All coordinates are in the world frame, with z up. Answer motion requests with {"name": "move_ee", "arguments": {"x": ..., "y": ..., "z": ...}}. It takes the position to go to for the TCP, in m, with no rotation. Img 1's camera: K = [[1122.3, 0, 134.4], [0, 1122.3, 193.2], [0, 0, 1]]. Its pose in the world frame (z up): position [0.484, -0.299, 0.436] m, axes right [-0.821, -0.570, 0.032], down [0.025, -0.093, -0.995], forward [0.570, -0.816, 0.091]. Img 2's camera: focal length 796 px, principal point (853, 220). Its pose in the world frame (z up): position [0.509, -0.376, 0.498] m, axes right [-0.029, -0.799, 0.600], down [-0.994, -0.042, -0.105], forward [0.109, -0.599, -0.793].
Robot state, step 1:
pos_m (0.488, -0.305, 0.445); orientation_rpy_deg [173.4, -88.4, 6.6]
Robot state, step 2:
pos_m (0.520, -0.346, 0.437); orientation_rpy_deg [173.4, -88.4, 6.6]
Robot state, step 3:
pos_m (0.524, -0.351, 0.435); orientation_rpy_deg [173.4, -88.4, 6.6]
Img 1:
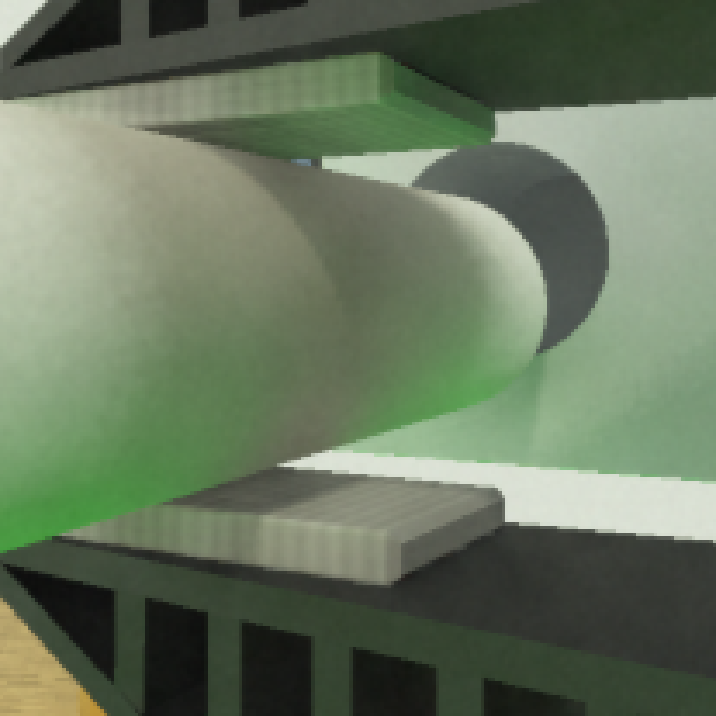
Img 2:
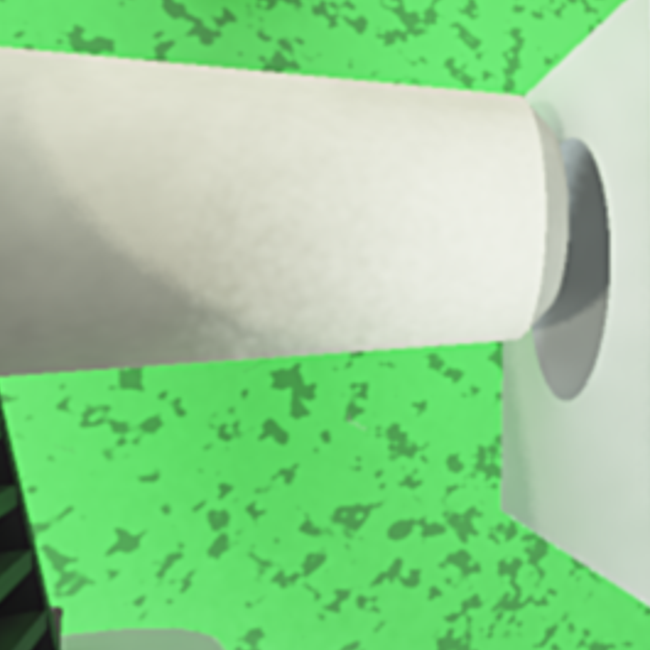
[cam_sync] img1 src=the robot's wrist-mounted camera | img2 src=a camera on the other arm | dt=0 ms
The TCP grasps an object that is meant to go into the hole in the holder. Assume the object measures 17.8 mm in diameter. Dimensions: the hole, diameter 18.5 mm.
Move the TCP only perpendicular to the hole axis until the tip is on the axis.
{"name": "move_ee", "arguments": {"x": 0.520, "y": -0.351, "z": 0.439}}
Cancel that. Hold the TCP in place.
{"name": "move_ee", "arguments": {"x": 0.524, "y": -0.351, "z": 0.435}}
